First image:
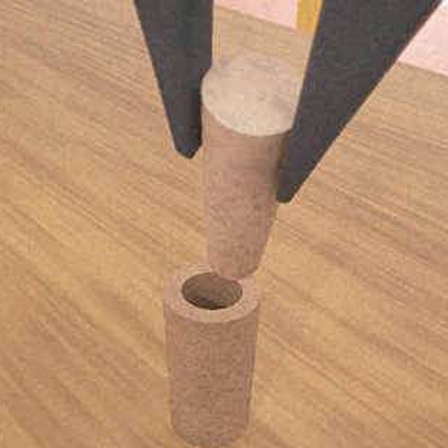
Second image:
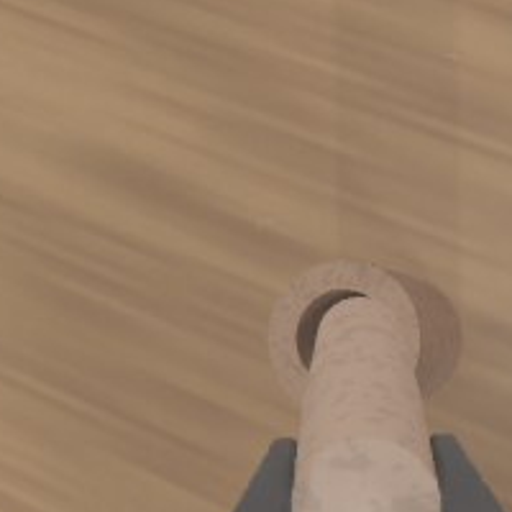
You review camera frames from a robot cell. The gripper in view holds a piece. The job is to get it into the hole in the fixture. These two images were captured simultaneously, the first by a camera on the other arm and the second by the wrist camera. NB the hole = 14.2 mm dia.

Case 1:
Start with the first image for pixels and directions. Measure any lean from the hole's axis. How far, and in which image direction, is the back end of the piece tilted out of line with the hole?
2° to the right
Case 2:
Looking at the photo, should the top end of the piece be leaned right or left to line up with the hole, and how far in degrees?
Left, 2°
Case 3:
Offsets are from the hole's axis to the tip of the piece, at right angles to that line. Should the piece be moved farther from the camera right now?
Yes
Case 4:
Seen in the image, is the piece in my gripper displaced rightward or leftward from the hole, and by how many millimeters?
Rightward, 5 mm
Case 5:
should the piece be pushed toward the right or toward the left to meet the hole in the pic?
toward the left
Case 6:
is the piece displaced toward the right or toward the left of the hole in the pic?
toward the right
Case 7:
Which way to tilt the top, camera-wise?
Away from the camera.
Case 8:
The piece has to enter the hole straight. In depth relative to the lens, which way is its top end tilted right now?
Toward the lens
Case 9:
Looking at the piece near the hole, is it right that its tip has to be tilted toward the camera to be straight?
Yes
